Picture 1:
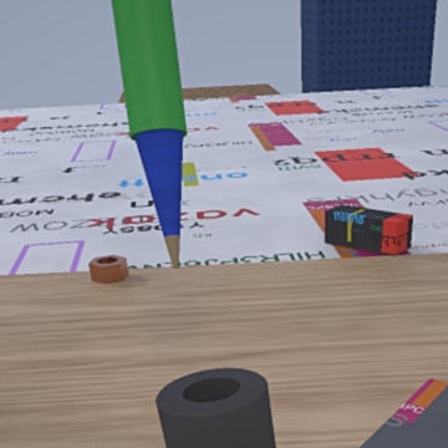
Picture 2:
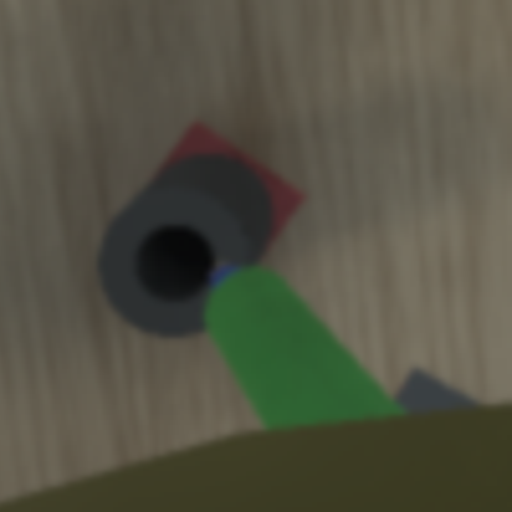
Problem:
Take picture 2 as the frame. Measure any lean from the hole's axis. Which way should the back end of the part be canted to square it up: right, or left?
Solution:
It should be canted left.

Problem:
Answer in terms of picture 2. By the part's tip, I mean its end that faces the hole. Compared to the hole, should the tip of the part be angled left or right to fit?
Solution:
Right.

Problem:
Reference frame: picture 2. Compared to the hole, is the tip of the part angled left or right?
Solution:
Left.

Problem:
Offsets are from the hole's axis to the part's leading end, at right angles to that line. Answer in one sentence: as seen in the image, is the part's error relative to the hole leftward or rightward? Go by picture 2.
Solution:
Its error is rightward.

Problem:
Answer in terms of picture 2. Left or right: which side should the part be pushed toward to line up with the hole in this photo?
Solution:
left

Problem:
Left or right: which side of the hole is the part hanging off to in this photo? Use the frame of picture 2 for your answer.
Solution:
right

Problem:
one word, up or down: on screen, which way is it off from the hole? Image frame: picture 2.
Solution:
up

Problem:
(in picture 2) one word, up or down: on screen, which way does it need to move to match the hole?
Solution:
down

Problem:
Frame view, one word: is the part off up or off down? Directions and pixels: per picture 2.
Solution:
up
